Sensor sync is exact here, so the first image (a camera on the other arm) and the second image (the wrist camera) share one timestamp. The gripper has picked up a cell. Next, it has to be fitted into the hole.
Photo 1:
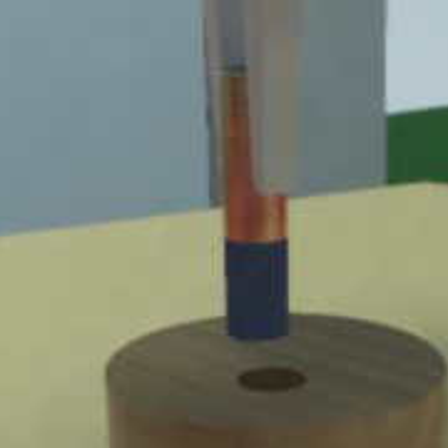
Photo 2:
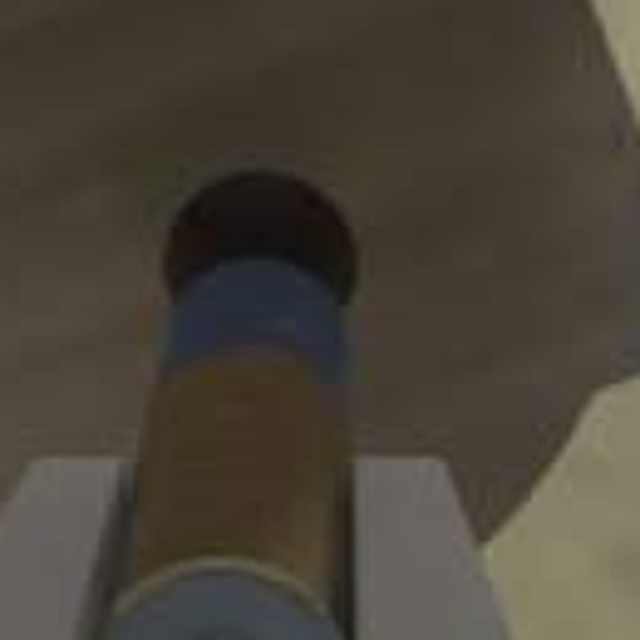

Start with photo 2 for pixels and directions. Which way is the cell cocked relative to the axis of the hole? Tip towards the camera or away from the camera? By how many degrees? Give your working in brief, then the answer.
Tip at (257, 345)
30 mm back along its center line: (235, 549)
If it were straight, that would be at (235, 549)
The difference has a component of 0.0 px away from the camera
At about 21.24 px/mm, that's 0.0 / 21.24 = 0.0 mm
Its rear end leans asin(0.0 / 30) = 0° that way
=> 0°
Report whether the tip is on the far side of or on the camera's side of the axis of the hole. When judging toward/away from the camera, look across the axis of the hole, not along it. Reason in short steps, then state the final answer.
Photo 2: tip at (257, 345), hole at (260, 265)
Photo 1: tip at (257, 333), hole at (271, 379)
Let g be the gap along the axis, d the offset away from photo 2's camera, and s the offset to the right in photo 2
s ≈ 0.3 mm
In photo 2 it looks 4.5 mm out along the axis: 0.27 g + 0.96 d = 4.5
In photo 1 it looks 7.7 mm out along the axis: 0.94 g - 0.1 d - 0.34 s = 7.7
Solving: g = 8.5 mm, d = 2.3 mm
=> far side
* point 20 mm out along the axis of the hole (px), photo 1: (269, 265)
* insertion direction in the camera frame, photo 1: [0.07, 0.95, 0.30]
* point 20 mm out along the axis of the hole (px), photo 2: (248, 369)
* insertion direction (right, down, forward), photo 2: [0.02, -0.18, 0.98]
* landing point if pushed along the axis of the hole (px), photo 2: (261, 302)
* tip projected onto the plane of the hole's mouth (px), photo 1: (259, 381)
